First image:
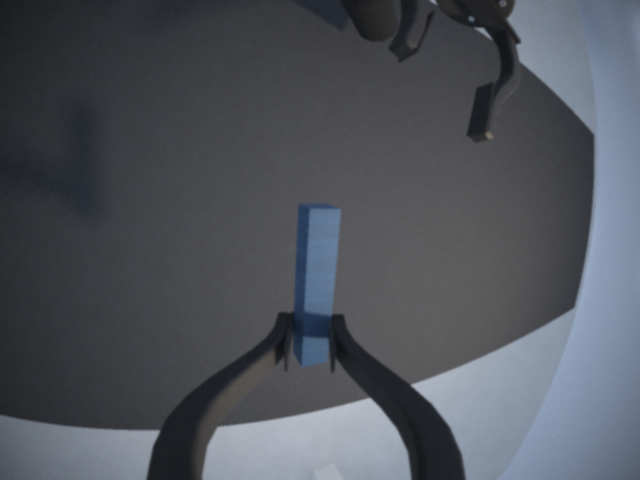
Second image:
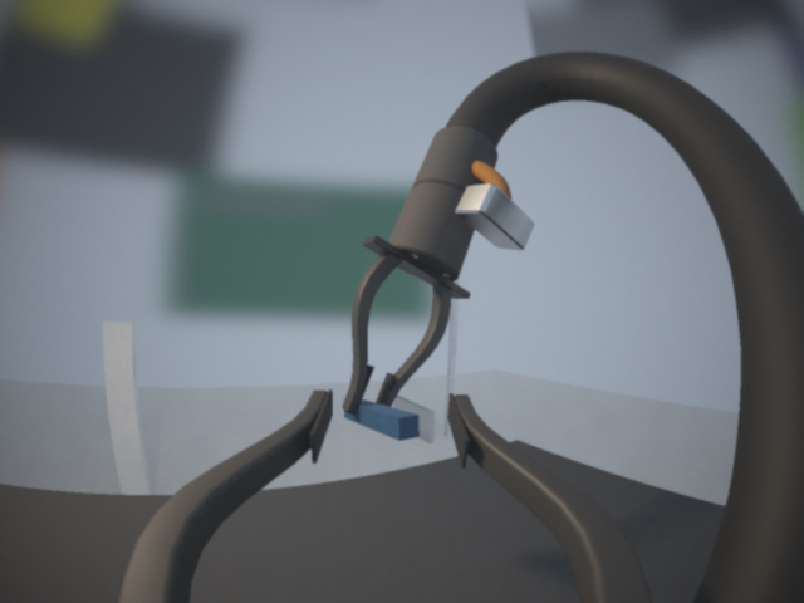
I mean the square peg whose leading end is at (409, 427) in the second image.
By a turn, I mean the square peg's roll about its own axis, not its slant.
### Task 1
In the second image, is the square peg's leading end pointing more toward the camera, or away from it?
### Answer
Toward

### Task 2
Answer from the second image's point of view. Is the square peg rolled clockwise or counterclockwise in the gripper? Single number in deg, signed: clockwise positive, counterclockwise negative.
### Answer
-22.4

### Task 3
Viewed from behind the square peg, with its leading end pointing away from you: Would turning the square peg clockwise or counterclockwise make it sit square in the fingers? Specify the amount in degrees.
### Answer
22.4 degrees counterclockwise
